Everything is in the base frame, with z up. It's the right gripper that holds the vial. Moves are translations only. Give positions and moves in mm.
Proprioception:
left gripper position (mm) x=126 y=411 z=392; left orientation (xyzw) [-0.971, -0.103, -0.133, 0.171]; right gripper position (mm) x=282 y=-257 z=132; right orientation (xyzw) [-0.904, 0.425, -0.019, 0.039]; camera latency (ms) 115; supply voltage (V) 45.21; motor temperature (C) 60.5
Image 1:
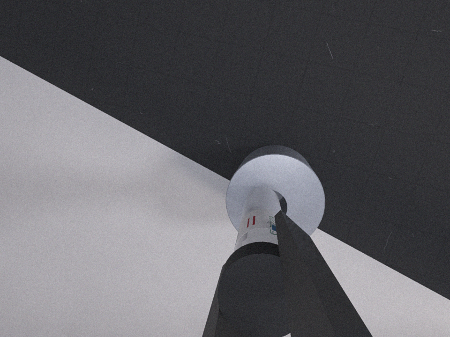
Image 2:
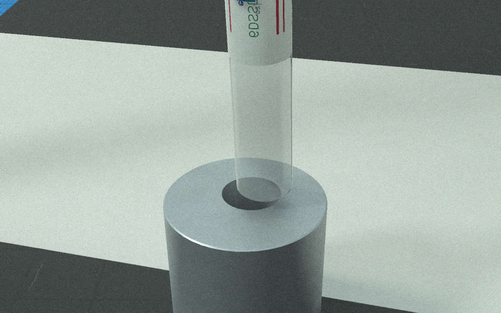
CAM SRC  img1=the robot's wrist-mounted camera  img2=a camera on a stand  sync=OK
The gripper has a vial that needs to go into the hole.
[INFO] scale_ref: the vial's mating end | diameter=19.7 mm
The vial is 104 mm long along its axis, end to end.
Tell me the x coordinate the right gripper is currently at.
282 mm
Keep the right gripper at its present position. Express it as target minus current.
x=0 y=0 z=0
